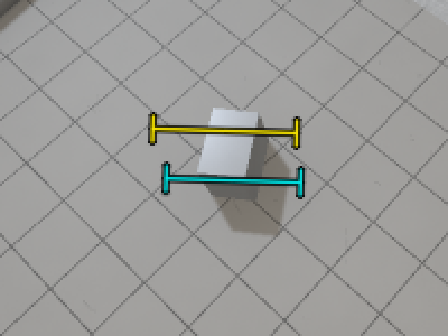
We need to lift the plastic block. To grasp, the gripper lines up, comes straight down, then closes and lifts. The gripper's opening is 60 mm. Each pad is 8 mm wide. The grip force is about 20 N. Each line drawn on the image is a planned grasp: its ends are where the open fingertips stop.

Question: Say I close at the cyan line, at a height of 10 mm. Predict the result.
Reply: It's held firmly, and lifts cleanly.
